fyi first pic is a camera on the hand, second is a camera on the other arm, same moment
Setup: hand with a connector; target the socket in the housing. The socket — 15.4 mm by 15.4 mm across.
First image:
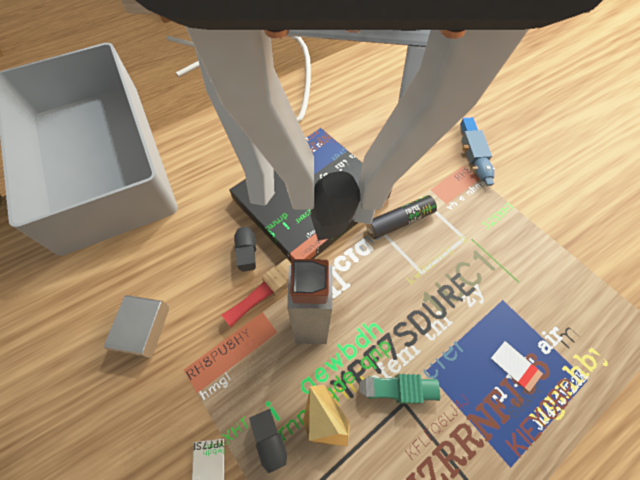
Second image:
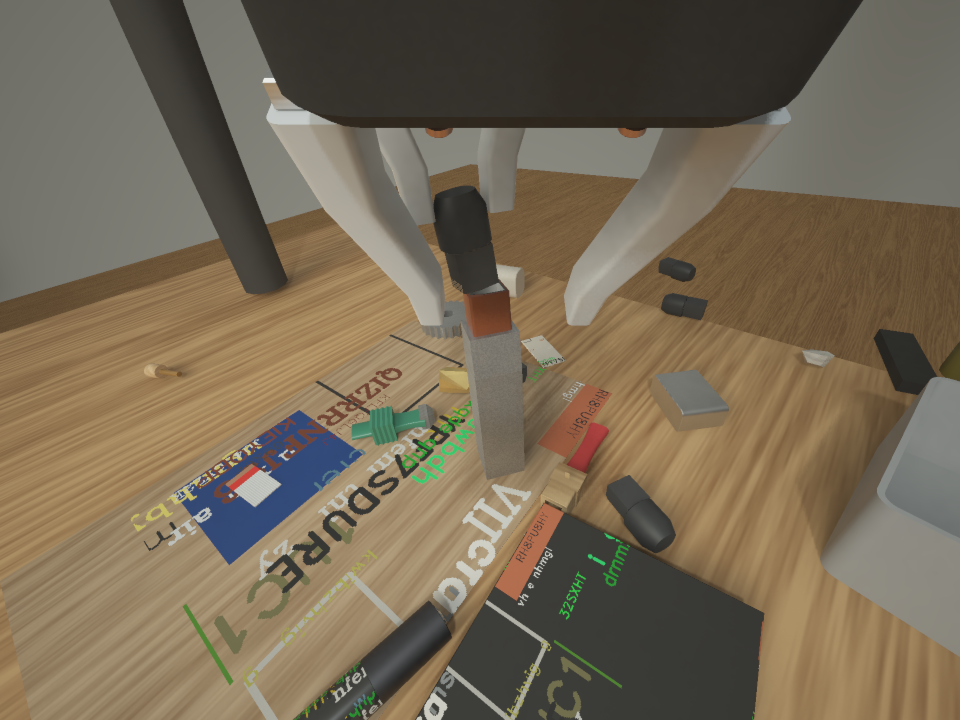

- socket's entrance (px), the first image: (309, 276)
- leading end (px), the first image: (328, 225)
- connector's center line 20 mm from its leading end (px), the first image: (334, 204)
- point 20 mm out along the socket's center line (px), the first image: (309, 265)
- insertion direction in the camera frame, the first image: [0.00, 0.36, 0.93]
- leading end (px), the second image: (474, 283)
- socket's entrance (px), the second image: (484, 287)
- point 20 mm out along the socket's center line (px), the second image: (480, 245)
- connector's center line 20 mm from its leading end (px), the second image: (464, 236)
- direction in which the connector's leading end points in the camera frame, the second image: [0.18, 0.79, 0.58]
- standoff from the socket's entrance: 11.4 mm
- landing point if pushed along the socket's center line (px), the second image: (477, 309)
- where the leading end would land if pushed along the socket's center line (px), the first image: (327, 233)
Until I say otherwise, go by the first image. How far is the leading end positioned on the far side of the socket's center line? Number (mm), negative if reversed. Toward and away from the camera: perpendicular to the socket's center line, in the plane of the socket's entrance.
24.0
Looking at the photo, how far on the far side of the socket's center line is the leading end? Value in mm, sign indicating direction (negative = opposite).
24.0
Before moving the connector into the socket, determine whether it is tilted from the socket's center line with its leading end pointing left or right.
left
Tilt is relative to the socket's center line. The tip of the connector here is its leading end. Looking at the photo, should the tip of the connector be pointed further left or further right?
It should be pointed further right.
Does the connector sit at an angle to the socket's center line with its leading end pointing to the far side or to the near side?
near side
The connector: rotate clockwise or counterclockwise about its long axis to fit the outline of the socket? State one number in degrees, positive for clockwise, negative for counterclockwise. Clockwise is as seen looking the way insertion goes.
16
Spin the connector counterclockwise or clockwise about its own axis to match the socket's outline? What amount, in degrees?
clockwise, 16°
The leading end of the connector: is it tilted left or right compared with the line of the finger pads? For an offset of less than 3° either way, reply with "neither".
left
